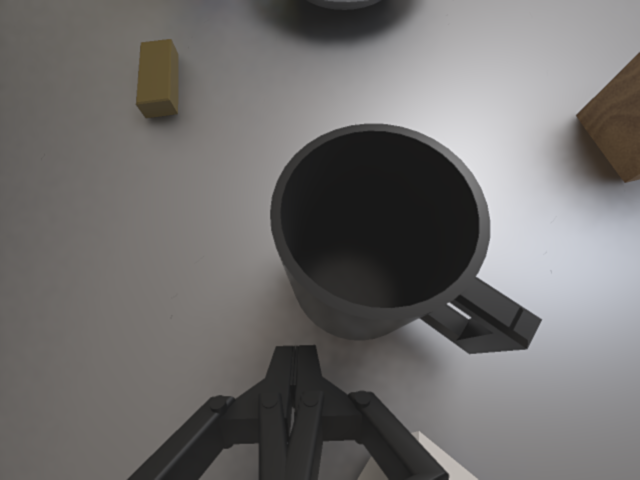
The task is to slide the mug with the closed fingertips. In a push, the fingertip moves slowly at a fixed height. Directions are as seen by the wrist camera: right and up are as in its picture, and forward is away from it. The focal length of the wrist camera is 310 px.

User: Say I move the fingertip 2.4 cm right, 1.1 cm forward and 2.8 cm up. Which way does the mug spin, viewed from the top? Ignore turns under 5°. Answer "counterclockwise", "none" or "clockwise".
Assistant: none

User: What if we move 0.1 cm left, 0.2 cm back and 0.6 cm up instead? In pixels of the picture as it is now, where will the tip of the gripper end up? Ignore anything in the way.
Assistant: [294, 342]

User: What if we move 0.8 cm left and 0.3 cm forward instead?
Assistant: [276, 353]

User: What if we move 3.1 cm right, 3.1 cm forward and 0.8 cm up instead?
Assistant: [366, 314]

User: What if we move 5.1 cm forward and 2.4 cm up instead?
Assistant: [303, 277]
